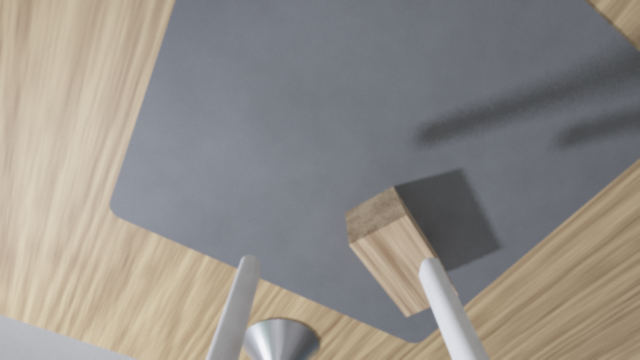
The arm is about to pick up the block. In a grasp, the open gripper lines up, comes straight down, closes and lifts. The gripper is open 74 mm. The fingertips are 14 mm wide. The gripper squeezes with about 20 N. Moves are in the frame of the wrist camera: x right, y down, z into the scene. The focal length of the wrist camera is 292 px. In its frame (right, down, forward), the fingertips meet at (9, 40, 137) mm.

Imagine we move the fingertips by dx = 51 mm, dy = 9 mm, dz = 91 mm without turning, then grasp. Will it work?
Yes

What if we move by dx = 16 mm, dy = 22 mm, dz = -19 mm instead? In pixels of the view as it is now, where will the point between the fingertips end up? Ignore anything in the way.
(382, 334)

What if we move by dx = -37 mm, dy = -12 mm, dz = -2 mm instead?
(258, 241)

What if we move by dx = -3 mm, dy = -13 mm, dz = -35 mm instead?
(339, 257)

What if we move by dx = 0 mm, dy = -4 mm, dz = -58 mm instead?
(354, 312)

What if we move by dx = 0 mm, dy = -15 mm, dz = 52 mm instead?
(334, 219)

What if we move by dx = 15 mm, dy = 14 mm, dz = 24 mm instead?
(363, 278)

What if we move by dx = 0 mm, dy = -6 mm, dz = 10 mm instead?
(338, 247)

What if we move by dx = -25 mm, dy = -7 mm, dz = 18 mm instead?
(289, 243)
